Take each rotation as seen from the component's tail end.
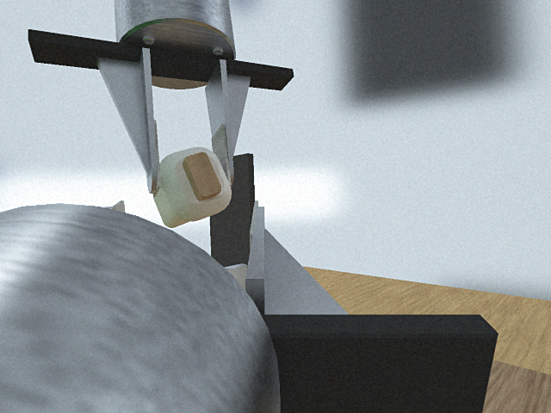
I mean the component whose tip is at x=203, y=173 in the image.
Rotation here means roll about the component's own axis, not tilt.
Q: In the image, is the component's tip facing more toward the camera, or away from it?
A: Toward
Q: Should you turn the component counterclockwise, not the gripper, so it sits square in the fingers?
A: Yes
